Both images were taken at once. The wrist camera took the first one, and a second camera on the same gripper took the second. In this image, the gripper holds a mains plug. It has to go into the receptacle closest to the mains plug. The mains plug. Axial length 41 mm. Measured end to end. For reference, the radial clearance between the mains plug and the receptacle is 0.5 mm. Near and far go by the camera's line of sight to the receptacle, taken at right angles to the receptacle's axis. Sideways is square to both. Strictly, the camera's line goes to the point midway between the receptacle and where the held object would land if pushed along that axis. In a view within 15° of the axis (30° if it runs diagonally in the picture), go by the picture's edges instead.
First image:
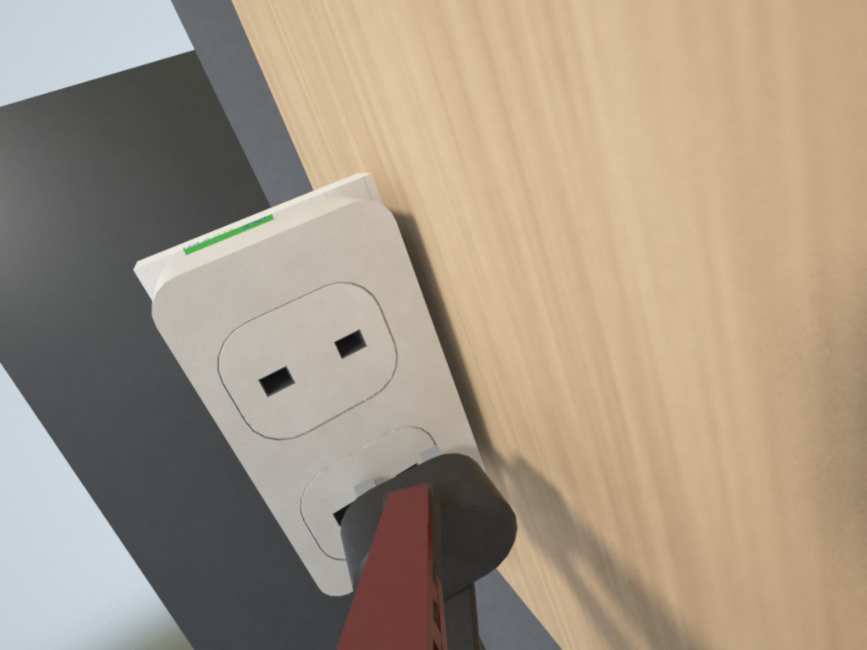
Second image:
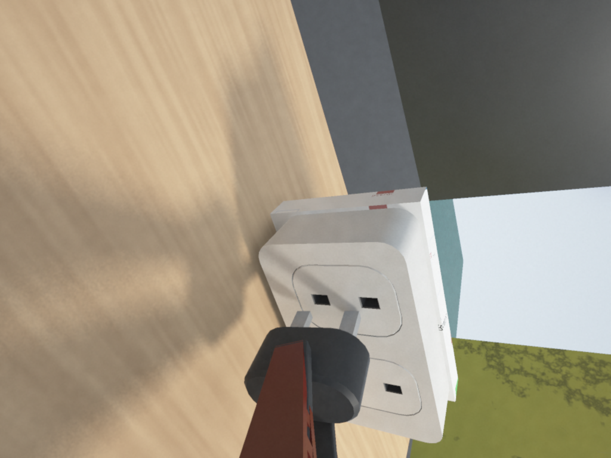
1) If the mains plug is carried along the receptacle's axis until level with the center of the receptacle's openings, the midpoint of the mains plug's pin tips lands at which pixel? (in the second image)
[330, 310]
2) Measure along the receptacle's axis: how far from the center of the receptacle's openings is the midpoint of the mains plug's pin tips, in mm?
1.8 mm
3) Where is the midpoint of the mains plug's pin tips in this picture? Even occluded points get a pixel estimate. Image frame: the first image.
[397, 469]
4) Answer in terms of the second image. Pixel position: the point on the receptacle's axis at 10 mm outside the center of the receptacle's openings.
[335, 317]
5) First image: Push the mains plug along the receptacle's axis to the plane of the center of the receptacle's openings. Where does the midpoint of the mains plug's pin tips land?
[395, 466]
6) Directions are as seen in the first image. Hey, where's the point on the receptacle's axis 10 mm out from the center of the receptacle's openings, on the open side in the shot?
[390, 512]
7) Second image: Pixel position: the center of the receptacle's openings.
[344, 301]
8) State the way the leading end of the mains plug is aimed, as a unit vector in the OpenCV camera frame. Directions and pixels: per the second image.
[0.31, -0.52, 0.79]
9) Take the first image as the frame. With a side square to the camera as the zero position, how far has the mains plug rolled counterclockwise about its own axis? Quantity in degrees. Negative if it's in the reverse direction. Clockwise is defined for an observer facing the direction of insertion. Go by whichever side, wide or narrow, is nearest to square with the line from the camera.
-0.8
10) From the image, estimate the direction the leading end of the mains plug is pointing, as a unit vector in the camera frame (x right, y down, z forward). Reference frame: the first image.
[-0.31, -0.27, 0.91]
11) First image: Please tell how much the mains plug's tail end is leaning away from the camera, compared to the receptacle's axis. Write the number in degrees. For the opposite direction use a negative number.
-3.1
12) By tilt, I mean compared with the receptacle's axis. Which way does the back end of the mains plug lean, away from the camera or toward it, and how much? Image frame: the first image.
Toward the camera, 3.1 degrees.
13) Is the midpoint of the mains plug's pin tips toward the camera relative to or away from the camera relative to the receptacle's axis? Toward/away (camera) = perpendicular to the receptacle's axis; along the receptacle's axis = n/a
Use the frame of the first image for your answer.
Toward
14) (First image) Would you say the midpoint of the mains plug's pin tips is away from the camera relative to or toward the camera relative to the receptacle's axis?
Toward
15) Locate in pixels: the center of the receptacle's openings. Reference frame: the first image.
[379, 494]
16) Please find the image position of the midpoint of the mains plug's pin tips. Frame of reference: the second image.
[328, 313]
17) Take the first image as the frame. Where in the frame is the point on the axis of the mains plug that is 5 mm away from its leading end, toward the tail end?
[401, 478]
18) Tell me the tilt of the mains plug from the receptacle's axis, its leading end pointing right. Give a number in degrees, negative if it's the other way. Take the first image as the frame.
6.3
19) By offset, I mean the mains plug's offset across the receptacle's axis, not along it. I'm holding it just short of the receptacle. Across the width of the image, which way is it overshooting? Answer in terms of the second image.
To the left.
